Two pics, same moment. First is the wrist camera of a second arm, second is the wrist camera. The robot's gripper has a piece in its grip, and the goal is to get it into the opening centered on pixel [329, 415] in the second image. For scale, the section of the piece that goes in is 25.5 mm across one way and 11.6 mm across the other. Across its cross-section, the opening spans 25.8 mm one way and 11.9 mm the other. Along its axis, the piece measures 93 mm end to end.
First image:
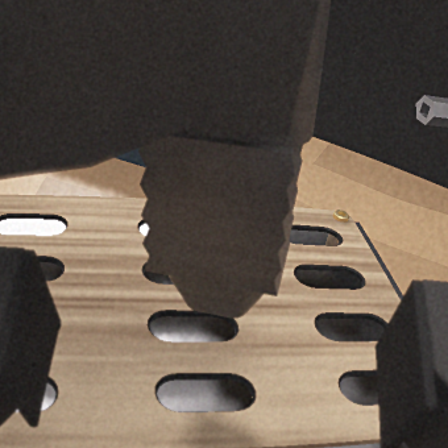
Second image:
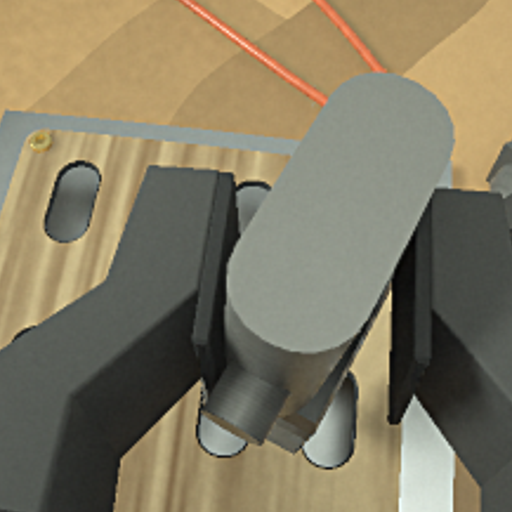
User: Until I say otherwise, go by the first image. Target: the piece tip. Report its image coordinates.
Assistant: [216, 304]
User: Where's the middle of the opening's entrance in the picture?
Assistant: [206, 392]
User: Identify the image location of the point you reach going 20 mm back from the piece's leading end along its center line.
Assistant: [220, 242]
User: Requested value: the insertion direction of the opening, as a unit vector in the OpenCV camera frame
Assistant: [-0.15, 0.74, 0.65]
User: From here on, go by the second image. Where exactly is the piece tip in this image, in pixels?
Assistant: [280, 378]
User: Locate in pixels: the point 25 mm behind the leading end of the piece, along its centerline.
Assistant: [290, 352]
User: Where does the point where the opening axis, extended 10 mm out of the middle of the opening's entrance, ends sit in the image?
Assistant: [335, 403]
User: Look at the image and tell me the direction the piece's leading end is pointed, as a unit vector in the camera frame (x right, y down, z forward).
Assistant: [-0.10, 0.37, 0.92]
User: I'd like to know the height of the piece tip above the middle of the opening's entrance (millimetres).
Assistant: 18.4
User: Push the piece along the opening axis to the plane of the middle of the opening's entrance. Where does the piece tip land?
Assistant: [275, 402]
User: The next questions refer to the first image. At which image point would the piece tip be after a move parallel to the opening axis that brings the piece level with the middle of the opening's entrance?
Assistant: [205, 354]
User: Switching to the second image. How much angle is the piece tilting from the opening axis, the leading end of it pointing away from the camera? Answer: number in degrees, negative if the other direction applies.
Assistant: 7
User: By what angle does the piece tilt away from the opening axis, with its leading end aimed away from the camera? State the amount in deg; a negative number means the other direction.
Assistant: 7
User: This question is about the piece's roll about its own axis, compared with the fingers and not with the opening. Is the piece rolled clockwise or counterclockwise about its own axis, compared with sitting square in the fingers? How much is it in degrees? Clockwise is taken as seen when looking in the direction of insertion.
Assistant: 23° clockwise
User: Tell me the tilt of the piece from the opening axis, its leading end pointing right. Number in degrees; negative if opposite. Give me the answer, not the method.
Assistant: -3
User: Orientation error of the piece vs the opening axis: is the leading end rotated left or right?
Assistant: left
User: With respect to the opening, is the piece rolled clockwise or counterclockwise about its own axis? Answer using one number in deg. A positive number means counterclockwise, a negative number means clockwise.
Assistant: -23
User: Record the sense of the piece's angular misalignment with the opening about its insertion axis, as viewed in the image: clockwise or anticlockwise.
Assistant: clockwise
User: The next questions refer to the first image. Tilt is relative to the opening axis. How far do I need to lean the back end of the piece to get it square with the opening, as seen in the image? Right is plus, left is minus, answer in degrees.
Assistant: 6°
